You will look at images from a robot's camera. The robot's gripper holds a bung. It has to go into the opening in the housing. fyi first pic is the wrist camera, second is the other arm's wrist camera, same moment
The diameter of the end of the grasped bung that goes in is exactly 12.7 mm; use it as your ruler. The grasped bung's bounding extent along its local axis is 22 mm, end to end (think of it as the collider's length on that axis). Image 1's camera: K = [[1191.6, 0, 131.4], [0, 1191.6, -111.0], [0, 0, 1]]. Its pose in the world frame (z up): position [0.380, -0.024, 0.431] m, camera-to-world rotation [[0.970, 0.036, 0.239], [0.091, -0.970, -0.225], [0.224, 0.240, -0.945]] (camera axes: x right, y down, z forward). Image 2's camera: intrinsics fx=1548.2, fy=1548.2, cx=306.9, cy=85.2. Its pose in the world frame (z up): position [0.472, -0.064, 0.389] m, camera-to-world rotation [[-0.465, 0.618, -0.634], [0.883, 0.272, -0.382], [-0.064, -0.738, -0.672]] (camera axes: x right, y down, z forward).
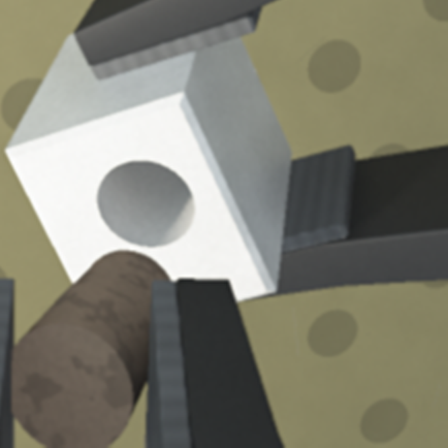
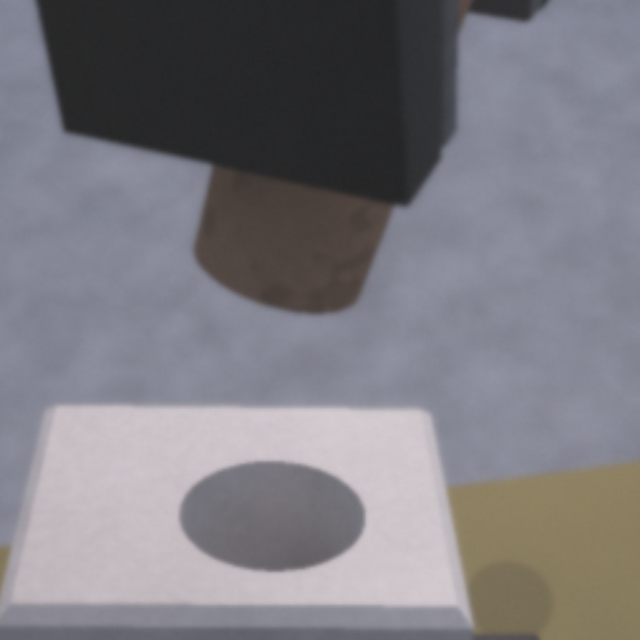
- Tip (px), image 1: (129, 297)
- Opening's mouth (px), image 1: (145, 204)
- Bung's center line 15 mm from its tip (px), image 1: (90, 355)
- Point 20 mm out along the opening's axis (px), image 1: (116, 298)
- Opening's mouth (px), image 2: (272, 513)
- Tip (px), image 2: (277, 268)
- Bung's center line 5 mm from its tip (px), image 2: (297, 202)
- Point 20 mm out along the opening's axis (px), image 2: (279, 262)
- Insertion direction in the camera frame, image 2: [-0.03, 0.94, 0.33]
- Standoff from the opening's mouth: 20.3 mm
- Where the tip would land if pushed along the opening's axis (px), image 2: (270, 527)
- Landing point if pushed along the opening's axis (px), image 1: (157, 202)

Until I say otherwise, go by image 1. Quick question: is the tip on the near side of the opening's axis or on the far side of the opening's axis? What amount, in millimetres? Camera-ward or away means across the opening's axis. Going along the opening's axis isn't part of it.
0.9 mm to the near side

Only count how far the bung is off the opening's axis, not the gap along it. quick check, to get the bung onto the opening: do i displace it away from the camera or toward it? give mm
away from the camera, 0.9 mm

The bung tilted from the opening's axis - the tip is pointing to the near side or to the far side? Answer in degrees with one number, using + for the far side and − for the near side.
11

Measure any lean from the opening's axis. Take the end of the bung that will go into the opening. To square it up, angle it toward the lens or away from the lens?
Toward the lens

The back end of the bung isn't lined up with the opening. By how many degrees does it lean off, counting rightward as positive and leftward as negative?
-9°

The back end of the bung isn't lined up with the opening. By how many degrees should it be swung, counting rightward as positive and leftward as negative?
+9°

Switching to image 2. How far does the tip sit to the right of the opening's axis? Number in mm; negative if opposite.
-0.2
